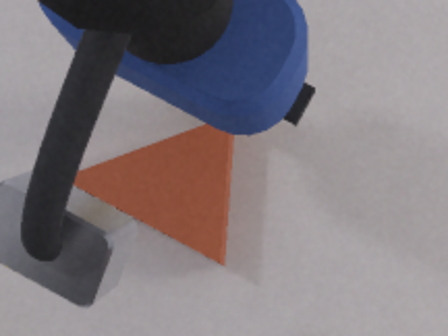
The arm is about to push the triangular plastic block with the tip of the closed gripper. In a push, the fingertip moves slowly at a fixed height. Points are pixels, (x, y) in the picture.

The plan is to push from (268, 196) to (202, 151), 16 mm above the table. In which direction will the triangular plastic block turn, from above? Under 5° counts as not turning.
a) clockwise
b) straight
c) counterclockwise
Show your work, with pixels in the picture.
In the picture, it goes mostly left.
The center of mass is at (174, 188).
The push's line passes above the center of mass.
Pushing left, above the center of mass, turns it counterclockwise.
Answer: c
